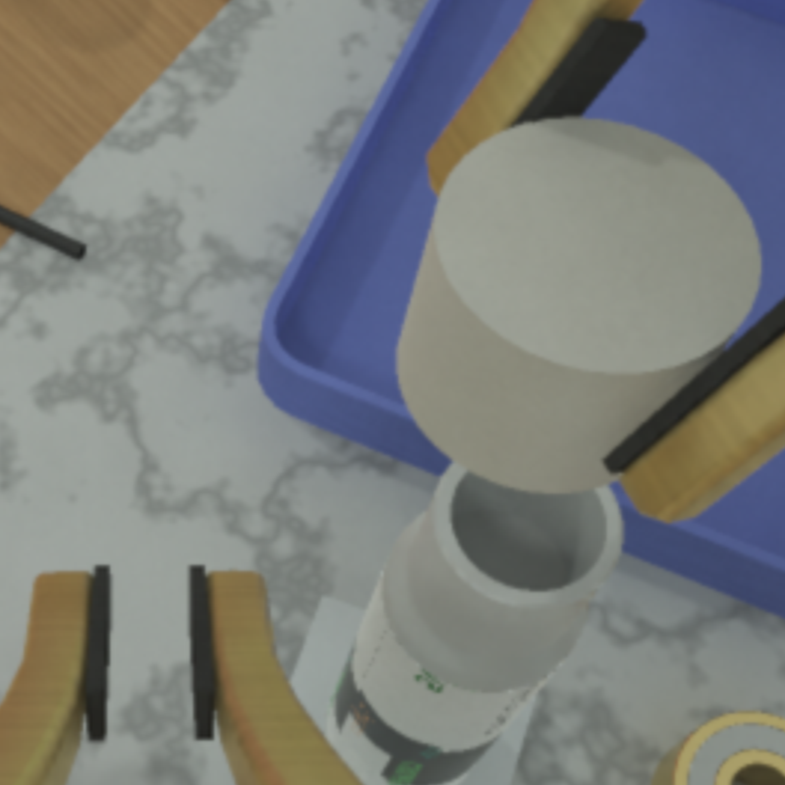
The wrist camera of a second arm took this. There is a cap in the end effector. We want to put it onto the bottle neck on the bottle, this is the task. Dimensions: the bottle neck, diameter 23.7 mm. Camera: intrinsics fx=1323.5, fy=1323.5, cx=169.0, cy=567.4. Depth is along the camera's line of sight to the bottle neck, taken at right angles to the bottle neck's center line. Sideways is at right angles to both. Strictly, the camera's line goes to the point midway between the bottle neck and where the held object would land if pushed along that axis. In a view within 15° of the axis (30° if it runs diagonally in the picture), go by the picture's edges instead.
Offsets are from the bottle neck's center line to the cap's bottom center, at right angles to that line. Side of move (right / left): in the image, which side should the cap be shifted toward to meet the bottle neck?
Right
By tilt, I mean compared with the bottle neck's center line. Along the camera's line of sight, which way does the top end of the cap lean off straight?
Away from the camera
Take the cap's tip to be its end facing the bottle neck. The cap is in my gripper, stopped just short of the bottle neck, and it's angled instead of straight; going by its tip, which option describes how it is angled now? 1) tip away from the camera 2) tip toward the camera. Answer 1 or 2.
2
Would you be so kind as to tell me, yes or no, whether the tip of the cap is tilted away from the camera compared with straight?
No
